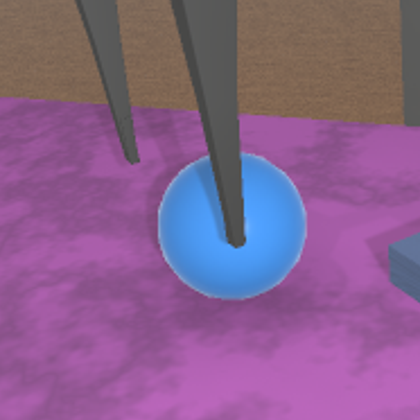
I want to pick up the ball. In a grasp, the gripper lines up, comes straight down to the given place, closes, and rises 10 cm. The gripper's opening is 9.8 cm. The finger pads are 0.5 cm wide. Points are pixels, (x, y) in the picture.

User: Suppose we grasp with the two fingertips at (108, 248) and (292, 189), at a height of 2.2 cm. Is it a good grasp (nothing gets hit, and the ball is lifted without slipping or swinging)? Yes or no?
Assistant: No
